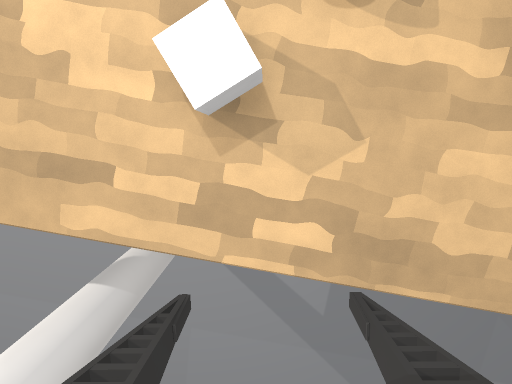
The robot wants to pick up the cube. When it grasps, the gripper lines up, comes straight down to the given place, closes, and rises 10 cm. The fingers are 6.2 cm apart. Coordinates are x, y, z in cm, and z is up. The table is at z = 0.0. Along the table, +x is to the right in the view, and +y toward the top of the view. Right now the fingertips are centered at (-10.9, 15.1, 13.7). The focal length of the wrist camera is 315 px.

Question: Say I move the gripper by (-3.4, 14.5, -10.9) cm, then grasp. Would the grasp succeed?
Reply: No.

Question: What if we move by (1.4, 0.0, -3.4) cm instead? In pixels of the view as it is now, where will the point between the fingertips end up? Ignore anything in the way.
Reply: (297, 266)

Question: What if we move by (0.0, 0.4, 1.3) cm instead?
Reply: (269, 309)
